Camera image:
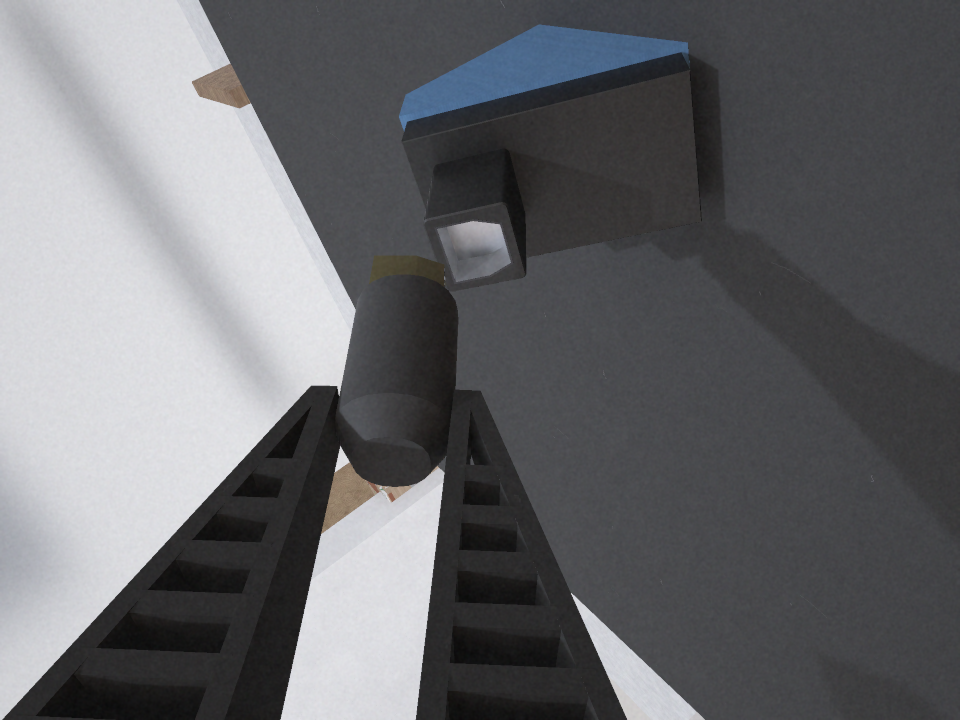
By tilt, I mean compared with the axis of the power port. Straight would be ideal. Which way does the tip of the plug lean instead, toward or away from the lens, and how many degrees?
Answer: Toward the lens, 4°
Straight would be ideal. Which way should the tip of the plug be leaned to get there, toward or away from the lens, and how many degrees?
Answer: Away from the lens, 4°
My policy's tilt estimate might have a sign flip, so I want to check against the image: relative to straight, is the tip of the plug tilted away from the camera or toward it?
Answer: The tip is tilted toward the camera.
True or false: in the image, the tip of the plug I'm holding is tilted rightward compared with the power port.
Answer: False
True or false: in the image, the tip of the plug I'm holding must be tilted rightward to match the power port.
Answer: True
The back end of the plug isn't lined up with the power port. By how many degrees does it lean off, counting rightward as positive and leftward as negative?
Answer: +3°
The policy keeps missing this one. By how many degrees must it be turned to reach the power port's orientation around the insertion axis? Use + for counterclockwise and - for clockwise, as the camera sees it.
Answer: 15°
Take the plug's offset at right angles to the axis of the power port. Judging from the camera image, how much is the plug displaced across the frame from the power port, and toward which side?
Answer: 13.2 mm toward the left
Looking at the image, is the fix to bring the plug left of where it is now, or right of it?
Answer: The fix is to bring it right.
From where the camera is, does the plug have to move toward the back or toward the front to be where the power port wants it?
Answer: back
